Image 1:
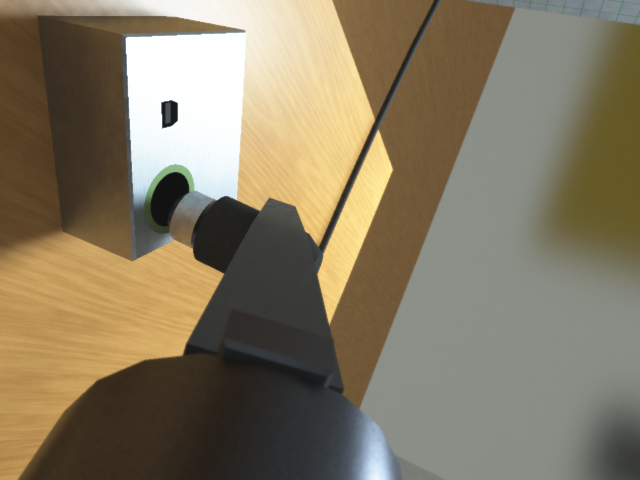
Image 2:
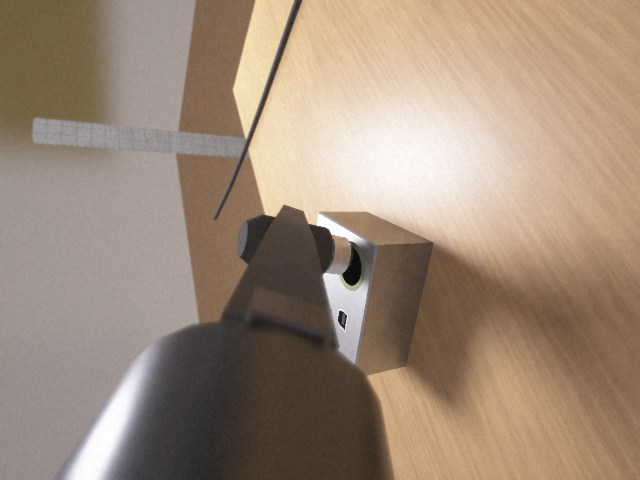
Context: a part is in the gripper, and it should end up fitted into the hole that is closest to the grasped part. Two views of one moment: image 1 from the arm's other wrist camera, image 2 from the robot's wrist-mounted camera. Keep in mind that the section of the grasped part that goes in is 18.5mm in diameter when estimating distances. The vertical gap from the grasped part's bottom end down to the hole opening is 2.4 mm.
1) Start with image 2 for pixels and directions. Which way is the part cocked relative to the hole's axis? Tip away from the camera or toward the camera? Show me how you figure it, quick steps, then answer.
If it were straight, the part would be seen about 58° from end-on
It's seen about 61° from end-on
Its back end leans 61 - 58 = 3° away from the camera, so its tip points toward the camera
Answer: Toward
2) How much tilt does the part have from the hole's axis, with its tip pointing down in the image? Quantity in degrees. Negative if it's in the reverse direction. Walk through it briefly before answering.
Tip at [346, 256]
50 mm back along its center line: [246, 239]
If it were straight, that would be at [246, 263]
The difference has a component of 23.7 px up in the image
At about 2.33 px/mm, that's 23.7 / 2.33 = 10.2 mm
Its back end leans asin(10.2 / 50) = 12° that way, so its tip points down in the image
Answer: 12
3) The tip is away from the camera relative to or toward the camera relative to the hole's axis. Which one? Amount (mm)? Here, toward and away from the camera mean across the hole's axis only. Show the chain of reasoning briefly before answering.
Image 2: tip at [346, 256], hole at [350, 266]
Image 1: tip at [179, 212], hole at [170, 199]
Let g be the gap along the axis, d the offset away from image 2's camera, and s the offset downward in image 2
s ≈ -4.7 mm
In image 2 it looks 1.8 mm out along the axis: 0.84 g + 0.54 d + 0.01 s = 1.8
In image 1 it looks 3.1 mm across the axis (down is positive): -0.81 d - 0.59 s = 3.1
Solving: g = 2.5 mm, d = -0.4 mm
Answer: Toward, 0.4 mm
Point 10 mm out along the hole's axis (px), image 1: [194, 207]
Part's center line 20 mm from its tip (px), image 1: [229, 235]
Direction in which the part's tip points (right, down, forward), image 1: [-0.89, -0.41, 0.18]
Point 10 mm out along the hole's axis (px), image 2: [332, 267]
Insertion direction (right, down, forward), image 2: [0.88, -0.03, 0.47]
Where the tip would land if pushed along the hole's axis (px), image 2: [350, 256]
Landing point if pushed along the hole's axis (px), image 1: [173, 210]
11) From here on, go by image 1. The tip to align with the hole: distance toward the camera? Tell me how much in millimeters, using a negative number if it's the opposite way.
3.5
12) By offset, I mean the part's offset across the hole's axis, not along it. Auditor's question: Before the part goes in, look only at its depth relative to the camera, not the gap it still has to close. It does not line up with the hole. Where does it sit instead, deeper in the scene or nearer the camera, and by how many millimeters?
Deeper in the scene, 3.5 mm
